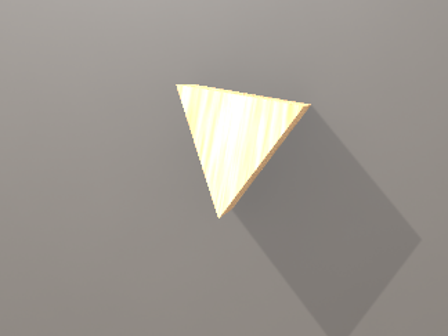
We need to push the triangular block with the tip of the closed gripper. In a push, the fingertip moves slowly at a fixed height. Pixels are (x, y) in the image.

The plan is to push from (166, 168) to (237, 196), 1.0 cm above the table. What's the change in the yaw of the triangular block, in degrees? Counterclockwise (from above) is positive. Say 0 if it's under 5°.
34
